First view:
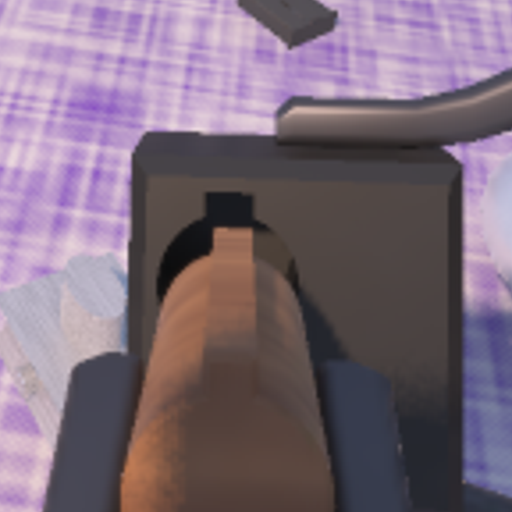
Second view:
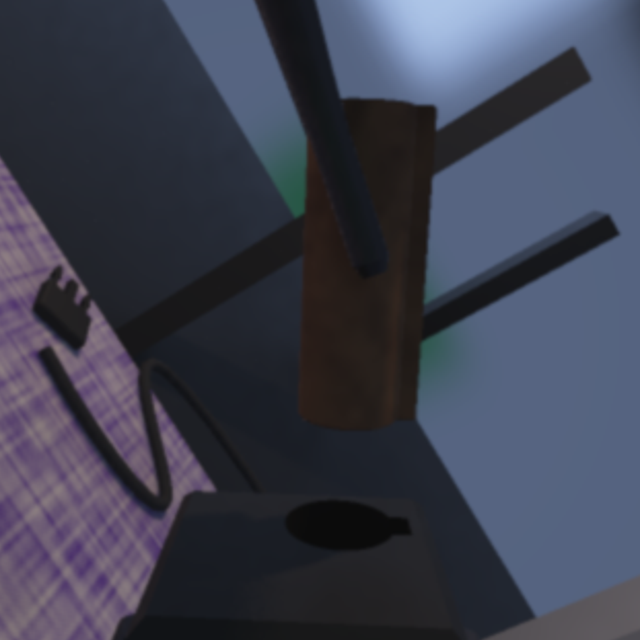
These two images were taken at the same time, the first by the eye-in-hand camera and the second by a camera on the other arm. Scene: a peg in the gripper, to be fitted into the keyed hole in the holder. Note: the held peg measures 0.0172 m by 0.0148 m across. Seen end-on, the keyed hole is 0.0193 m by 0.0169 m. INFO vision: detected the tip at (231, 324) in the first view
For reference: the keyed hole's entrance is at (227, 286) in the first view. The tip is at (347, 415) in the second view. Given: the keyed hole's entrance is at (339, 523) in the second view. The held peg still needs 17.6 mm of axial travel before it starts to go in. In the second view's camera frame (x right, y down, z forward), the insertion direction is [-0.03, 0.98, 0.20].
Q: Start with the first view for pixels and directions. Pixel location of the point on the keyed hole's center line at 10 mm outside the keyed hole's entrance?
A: (227, 309)

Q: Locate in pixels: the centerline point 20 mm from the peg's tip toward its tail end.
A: (229, 387)

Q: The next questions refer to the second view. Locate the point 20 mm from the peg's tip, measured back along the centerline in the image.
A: (354, 281)

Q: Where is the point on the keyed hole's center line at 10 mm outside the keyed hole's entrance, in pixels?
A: (342, 462)

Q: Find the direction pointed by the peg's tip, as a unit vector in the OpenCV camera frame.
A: [-0.03, 0.98, 0.20]

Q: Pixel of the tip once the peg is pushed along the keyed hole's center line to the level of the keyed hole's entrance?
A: (342, 525)

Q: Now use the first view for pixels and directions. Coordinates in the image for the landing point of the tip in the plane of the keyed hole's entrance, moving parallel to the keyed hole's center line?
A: (231, 282)

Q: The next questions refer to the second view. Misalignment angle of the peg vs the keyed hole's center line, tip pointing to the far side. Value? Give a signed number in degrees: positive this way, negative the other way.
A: 0

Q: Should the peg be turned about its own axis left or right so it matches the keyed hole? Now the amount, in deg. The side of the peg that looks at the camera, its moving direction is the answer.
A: 0 degrees

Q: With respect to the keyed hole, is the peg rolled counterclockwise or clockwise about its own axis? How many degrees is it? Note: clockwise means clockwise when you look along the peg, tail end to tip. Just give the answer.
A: 0 degrees

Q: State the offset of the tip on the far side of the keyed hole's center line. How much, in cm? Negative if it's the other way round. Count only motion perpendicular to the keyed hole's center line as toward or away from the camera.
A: -0.04
